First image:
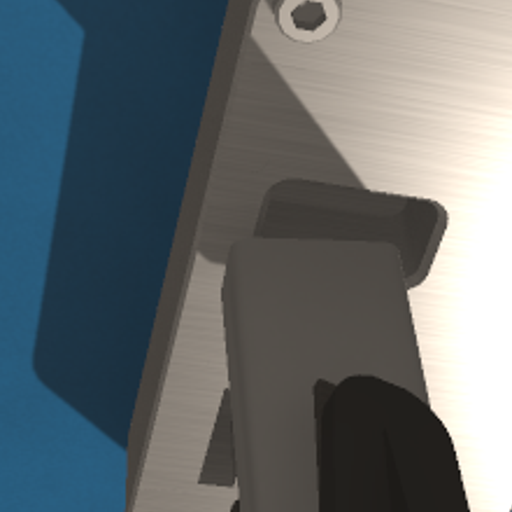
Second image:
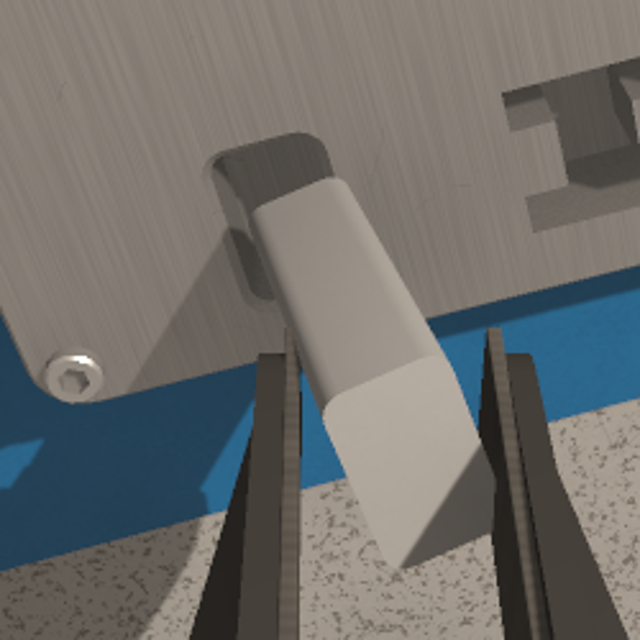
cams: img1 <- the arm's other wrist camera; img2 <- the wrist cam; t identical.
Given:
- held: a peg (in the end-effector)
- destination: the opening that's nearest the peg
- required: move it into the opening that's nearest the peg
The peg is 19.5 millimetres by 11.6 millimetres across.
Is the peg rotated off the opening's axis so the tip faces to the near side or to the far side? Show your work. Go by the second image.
Tip at (323,266)
30 mm back along its center line: (391,411)
If it were straight, that would be at (345,447)
The difference has a component of 27.3 px to the near side
At about 8.65 px/mm, that's 27.3 / 8.65 = 3.2 mm
Its back end leans asin(3.2 / 30) = 6° that way, so its tip points to the far side
So: far side
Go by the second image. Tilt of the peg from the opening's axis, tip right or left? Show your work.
Tip at (323,266)
30 mm back along its center line: (391,411)
If it were straight, that would be at (345,447)
The difference has a component of 49.5 px right
At about 11.03 px/mm, that's 49.5 / 11.03 = 4.5 mm
Its back end leans asin(4.5 / 30) = 9° that way, so its tip points left
So: left
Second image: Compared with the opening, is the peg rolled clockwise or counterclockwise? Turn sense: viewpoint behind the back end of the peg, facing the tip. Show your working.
Across its tip, its midline runs from (274,287) to (372,245)
Matched to the opening, that would run from (273,284) to (373,249)
So it's rolled about 5° counterclockwise
So: counterclockwise
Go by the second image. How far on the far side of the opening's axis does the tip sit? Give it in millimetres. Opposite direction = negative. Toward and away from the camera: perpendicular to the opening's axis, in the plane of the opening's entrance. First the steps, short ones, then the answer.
The second image: tip at (323,266), opening at (283,225)
The first image: tip at (309,273), opening at (348,236)
Let g be the gap along the axis, d the offset away from the second image's camera, and s the offset to the right in the second image
s ≈ 3.9 mm
In the second image it looks 4.8 mm out along the axis: 0.53 g + 0.85 d - 0.02 s = 4.8
In the first image it looks 3.4 mm out along the axis: 0.63 g - 0.41 d + 0.66 s = 3.4
Solving: g = 3.6 mm, d = 3.5 mm
So: 3.5
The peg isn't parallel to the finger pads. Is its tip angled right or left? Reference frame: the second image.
left
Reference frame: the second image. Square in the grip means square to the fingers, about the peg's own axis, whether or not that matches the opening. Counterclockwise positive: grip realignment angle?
-20°
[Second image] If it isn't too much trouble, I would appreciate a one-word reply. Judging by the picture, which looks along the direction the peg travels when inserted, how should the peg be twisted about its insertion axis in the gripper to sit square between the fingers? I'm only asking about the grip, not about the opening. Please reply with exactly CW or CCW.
CW
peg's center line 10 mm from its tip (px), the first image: (319,343)
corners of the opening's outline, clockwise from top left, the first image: (276,182), (445,208), (415,287), (253,264)
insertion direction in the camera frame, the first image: [-0.05, -0.63, 0.78]
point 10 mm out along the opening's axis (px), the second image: (287,276)
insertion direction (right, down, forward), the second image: [-0.06, -0.47, 0.88]
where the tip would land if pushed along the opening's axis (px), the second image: (321,248)
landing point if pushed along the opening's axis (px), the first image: (306,253)
